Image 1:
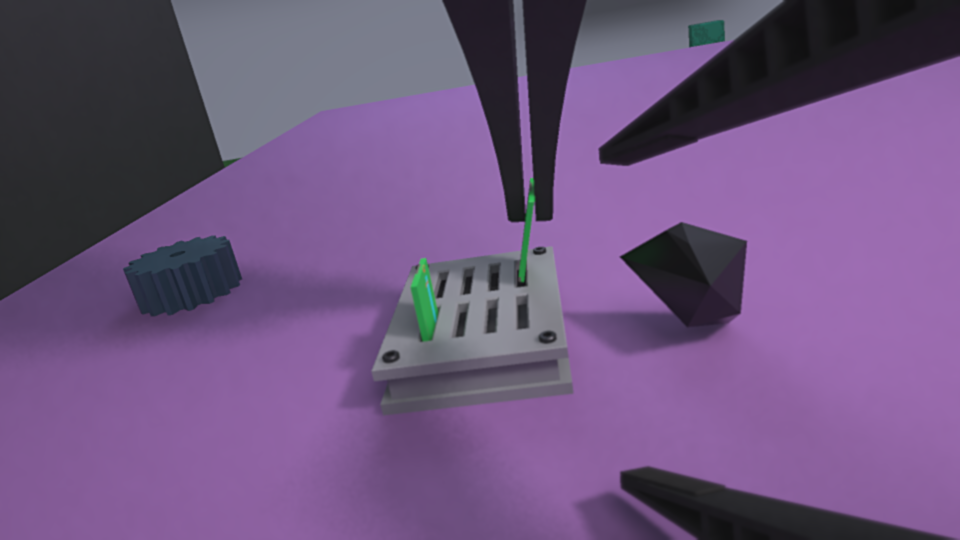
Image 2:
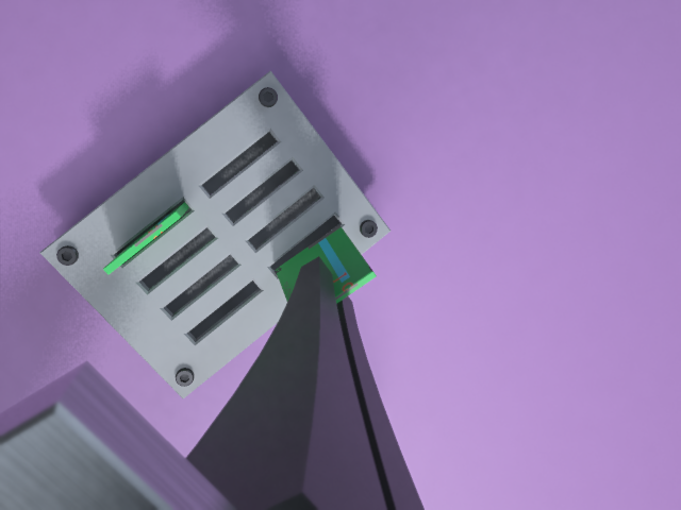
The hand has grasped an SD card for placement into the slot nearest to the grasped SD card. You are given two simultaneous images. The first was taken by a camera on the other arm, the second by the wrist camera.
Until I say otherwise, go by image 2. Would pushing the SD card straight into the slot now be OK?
No. Tilt the SD card's rear end 5.0° to the left and 14.6° toward the top of the picture, pivoting on its leading end. Turn it 2.7° anticlockwise, as seen from its rear end. Shift the SD card 0.8 mm toward the top of the picture. Then guide it straight in.
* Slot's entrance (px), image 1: (520, 272)
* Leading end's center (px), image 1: (522, 267)
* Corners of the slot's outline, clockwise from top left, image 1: (515, 260), (525, 259), (526, 285), (515, 287)
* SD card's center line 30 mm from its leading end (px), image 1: (531, 194)
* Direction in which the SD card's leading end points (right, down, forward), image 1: [-0.08, 0.89, 0.46]
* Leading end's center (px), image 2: (309, 249)
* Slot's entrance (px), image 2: (306, 245)
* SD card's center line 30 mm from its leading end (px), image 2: (334, 296)
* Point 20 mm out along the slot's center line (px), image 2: (315, 257)
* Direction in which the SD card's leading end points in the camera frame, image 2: [-0.27, -0.42, 0.87]
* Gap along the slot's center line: 2.3 mm
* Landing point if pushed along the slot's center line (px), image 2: (308, 248)
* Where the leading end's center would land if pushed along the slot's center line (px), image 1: (523, 272)

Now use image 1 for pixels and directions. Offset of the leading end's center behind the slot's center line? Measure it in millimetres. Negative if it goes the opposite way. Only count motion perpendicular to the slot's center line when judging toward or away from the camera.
-0.2
